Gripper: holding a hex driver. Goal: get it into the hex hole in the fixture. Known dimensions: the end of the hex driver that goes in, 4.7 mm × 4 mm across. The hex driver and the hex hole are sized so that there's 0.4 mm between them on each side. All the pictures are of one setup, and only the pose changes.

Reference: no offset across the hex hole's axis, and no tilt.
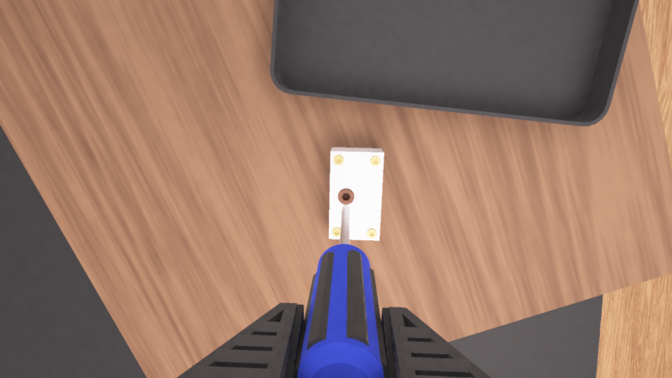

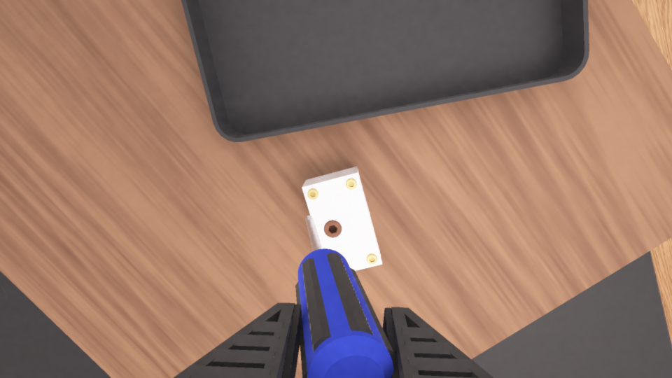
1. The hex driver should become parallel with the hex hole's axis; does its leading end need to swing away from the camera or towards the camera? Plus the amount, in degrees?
Towards, 5 degrees
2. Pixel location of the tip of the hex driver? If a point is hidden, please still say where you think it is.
(309, 218)
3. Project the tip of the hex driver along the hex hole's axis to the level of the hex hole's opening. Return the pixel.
(309, 217)
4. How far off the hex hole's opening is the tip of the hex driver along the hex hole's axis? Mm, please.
2.9 mm

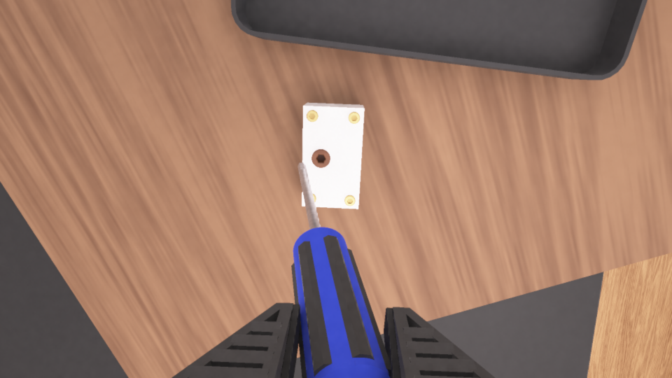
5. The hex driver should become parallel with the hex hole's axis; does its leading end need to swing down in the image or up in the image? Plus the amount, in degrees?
Down, 9 degrees
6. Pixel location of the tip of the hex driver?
(301, 165)
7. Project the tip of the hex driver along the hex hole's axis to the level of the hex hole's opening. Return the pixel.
(302, 163)
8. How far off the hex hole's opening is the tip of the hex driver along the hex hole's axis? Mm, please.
Can't tell exactly from nearly end-on: about 0 to 11 mm. A side view would settle it.
